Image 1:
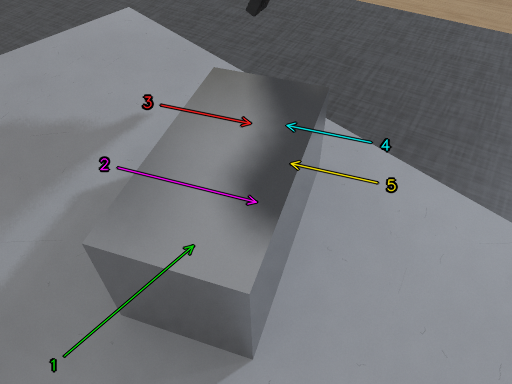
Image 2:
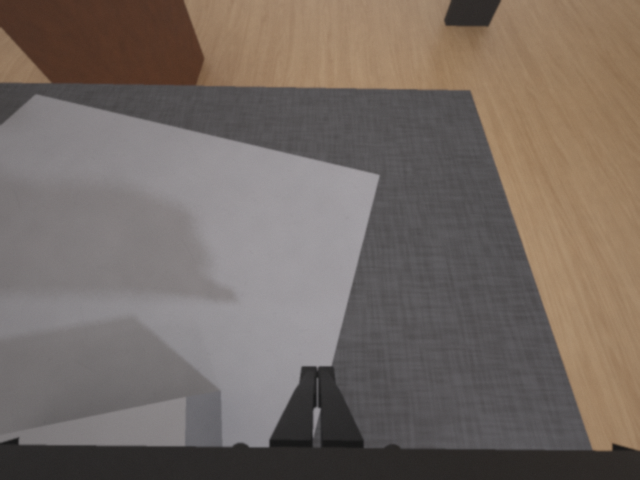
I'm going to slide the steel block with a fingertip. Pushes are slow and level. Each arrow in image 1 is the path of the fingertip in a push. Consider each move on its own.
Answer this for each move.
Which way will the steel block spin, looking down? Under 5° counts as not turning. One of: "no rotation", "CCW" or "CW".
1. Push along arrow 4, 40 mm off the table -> CCW
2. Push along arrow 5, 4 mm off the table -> CCW
